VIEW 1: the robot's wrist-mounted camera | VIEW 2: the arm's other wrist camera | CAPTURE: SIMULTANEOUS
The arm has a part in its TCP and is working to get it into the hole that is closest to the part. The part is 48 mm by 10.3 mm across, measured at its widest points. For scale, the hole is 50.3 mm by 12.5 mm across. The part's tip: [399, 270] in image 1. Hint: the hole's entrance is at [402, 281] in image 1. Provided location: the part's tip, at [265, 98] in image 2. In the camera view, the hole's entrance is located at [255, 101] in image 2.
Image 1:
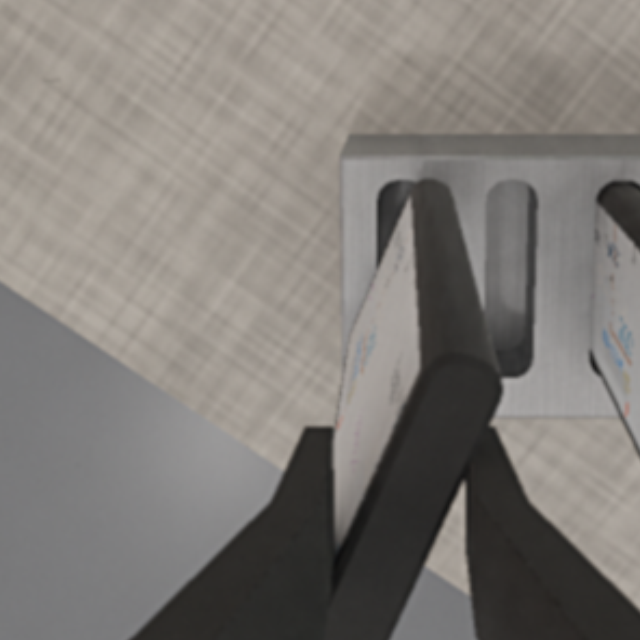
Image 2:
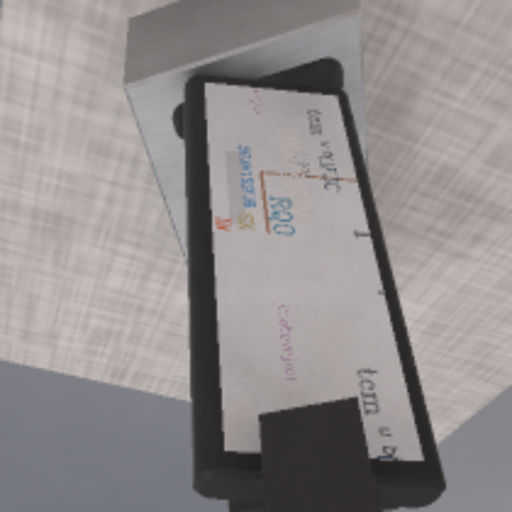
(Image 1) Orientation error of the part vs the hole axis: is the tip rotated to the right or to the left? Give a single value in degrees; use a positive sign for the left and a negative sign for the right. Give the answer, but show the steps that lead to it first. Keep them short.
Tip at [399, 270]
50 mm back along its center line: [399, 331]
If it were straight, that would be at [396, 333]
The difference has a component of 3.0 px to the right
At about 5.04 px/mm, that's 3.0 / 5.04 = 0.6 mm
Its rear end leans asin(0.6 / 50) = 1° that way, so its tip points to the left
Answer: 1
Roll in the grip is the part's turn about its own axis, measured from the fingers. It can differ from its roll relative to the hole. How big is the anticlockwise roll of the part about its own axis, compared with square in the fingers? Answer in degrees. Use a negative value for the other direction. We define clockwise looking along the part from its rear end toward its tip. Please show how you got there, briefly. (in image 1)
Across its tip, its midline runs from [384, 263] to [414, 276]
Square in the fingers, that would run from [383, 270] to [416, 270]
So it's rolled about 23° clockwise
Answer: -23
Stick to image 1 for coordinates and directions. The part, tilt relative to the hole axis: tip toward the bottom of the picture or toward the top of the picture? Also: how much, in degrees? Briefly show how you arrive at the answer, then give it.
Tip at [399, 270]
50 mm back along its center line: [399, 331]
If it were straight, that would be at [396, 333]
The difference has a component of 1.6 px toward the top of the picture
At about 4.82 px/mm, that's 1.6 / 4.82 = 0.3 mm
Its rear end leans asin(0.3 / 50) = 0° that way
Answer: 0°
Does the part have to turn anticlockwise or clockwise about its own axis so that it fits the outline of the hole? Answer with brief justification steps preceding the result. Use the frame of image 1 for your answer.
Across its tip, its midline runs from [384, 263] to [414, 276]
Matched to the hole, that would run from [383, 270] to [416, 270]
So it's rolled about 23° clockwise
Answer: Anticlockwise
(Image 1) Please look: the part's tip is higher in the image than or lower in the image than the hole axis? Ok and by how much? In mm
Higher, 3.0 mm
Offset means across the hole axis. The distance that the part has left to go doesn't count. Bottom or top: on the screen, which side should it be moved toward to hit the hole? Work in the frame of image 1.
bottom
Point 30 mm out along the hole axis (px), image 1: [401, 317]
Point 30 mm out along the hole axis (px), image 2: [262, 163]
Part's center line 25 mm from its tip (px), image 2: [273, 150]
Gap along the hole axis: 0.8 mm
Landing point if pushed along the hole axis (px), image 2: [265, 96]
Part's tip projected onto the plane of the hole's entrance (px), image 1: [399, 269]
